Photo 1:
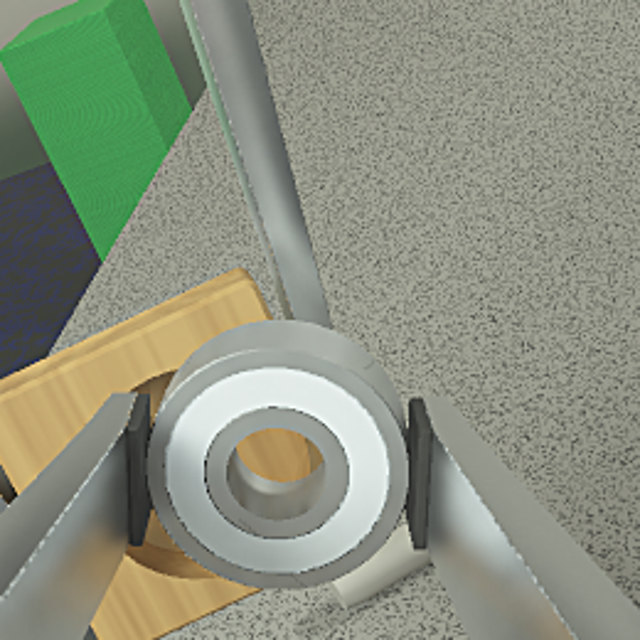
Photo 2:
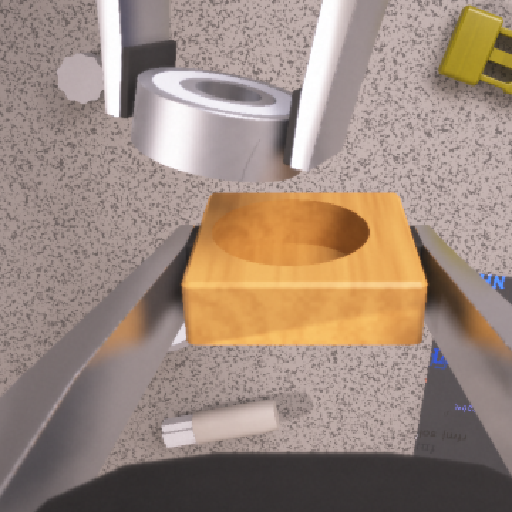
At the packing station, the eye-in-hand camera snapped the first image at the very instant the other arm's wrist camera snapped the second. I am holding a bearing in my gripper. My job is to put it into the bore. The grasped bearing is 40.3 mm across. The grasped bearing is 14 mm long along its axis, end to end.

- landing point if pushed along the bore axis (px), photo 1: (265, 402)
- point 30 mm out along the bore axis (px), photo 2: (289, 115)
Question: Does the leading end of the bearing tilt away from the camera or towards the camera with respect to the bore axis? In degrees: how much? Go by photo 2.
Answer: towards, 1°
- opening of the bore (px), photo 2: (290, 229)
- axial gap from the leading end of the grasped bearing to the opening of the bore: 23.9 mm
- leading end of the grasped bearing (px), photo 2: (218, 149)
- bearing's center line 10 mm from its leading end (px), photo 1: (278, 464)
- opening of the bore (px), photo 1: (199, 475)
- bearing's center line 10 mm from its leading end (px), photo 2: (225, 108)
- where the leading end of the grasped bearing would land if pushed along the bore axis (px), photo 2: (223, 241)
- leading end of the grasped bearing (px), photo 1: (281, 439)
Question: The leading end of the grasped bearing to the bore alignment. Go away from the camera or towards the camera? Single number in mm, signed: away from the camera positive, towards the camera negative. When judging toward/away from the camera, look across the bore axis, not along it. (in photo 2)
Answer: 6.0
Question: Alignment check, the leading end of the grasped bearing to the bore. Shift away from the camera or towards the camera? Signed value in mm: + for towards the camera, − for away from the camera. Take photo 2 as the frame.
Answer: -6.0
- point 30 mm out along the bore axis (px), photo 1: (210, 533)
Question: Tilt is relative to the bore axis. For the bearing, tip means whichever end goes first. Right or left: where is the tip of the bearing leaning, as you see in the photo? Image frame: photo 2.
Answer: left
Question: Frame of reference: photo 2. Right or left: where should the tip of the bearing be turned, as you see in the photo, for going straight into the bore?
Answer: right
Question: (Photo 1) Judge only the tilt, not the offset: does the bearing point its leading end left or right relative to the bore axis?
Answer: right
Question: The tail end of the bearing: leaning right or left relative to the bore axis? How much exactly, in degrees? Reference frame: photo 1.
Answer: left, 11°
